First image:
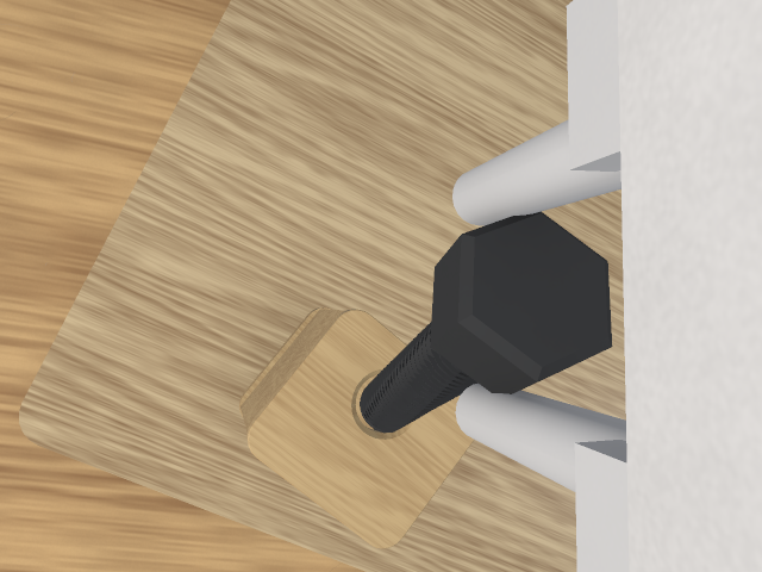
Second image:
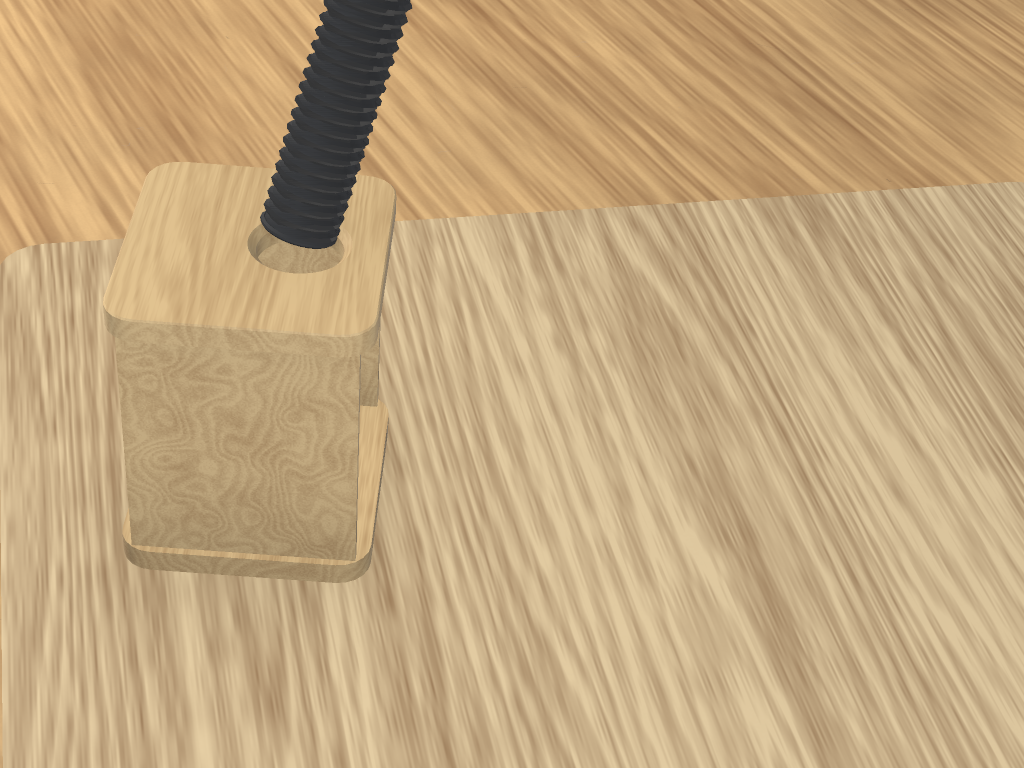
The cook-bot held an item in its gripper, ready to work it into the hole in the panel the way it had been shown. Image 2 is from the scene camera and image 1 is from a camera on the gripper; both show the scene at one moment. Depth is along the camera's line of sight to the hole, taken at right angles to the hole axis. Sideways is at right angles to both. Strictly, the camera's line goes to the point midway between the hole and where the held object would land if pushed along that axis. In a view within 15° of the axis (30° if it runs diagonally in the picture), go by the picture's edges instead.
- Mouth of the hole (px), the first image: [385, 404]
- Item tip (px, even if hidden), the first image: [385, 405]
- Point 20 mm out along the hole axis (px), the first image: [401, 412]
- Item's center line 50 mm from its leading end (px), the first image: [426, 374]
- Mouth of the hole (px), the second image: [300, 243]
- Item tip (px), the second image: [298, 231]
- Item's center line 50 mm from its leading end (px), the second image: [356, 41]
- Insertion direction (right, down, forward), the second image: [-0.07, 0.78, 0.62]
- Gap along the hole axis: 3.1 mm
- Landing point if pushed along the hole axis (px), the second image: [298, 241]
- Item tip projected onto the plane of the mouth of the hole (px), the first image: [383, 404]
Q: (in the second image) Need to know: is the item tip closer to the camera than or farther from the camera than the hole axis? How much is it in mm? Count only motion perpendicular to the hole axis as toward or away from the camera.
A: Farther, 0.8 mm
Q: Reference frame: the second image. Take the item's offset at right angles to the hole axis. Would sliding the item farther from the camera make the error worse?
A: Yes
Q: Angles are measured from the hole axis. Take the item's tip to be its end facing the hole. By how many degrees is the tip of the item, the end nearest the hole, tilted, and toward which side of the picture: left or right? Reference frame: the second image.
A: 16° to the left
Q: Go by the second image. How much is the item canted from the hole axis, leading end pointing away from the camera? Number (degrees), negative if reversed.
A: -10
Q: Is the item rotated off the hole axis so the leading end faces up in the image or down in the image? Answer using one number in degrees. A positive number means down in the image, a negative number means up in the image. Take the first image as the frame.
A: 16
